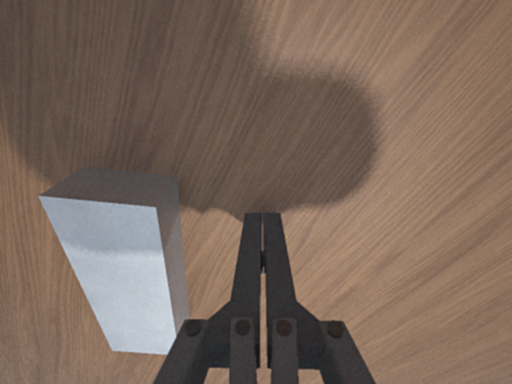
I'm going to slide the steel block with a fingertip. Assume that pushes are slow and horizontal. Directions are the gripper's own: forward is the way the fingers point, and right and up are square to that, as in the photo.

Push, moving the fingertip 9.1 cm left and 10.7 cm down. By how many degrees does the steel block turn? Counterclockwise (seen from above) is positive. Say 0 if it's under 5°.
-22

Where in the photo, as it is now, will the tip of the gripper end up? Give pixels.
(151, 327)

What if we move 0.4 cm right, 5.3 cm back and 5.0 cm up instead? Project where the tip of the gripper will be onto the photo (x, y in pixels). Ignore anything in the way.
(279, 204)

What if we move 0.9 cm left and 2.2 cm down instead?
(247, 253)

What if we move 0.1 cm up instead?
(262, 223)

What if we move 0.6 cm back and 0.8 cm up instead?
(262, 220)
